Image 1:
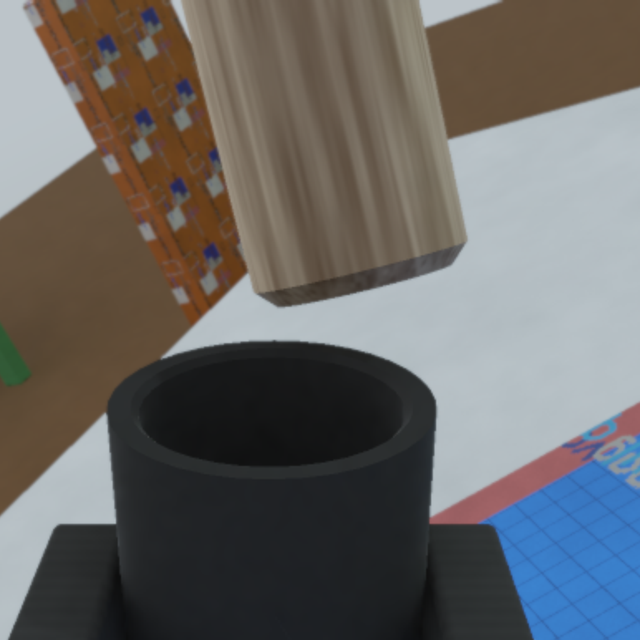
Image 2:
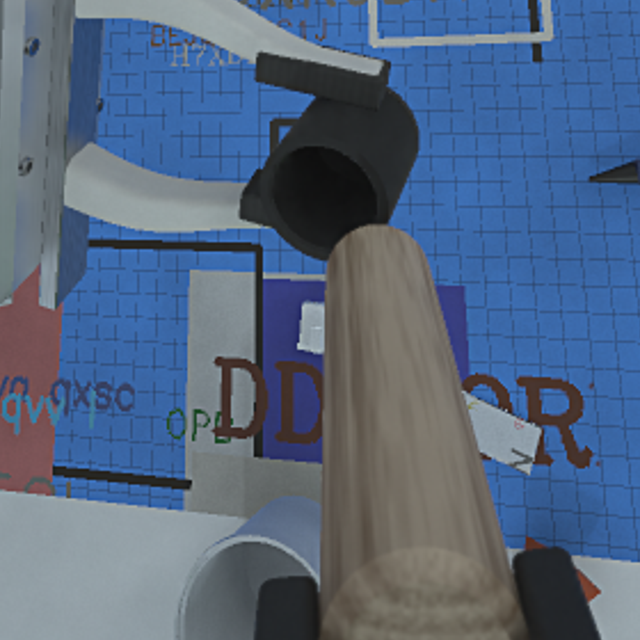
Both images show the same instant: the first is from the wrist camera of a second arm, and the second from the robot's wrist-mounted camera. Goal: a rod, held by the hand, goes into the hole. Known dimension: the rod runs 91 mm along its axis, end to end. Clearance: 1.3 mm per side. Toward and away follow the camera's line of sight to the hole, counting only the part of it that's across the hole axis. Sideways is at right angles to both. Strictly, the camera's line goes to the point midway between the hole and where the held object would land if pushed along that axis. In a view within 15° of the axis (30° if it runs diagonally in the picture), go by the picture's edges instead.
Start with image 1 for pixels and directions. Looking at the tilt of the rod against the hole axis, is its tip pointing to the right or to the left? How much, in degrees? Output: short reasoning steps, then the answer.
Tip at (363, 285)
20 mm back along its center line: (319, 88)
If it were straight, that would be at (370, 84)
The difference has a component of 49.6 px to the left
At about 10.19 px/mm, that's 49.6 / 10.19 = 4.9 mm
Its tail end leans asin(4.9 / 20) = 14° that way, so its tip points to the right
Answer: right, 14°

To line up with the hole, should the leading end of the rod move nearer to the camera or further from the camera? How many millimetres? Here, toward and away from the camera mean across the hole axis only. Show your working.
Image 1: tip at (363, 285), hole at (272, 401)
Image 2: tip at (377, 273), hole at (322, 199)
Let g be the gap along the axis, d the offset away from image 1's camera, and s the offset to the right in image 1
s ≈ 9.0 mm
In image 1 it looks 12.0 mm out along the axis: 0.91 g + 0.42 d - 0.02 s = 12.0
In image 2 it looks 18.2 mm across the axis (right is positive): 0.95 d + 0.32 s = 18.2
Solving: g = 5.9 mm, d = 16.1 mm
Answer: nearer, 16.1 mm

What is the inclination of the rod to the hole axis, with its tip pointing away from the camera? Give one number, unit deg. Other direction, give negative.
-16
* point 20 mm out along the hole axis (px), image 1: (269, 190)
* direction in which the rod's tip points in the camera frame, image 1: [0.24, 0.94, 0.23]
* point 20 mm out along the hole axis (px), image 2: (291, 251)
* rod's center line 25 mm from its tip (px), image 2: (385, 335)
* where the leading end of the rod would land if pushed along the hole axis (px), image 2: (384, 257)
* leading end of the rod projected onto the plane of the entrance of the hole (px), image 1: (362, 338)
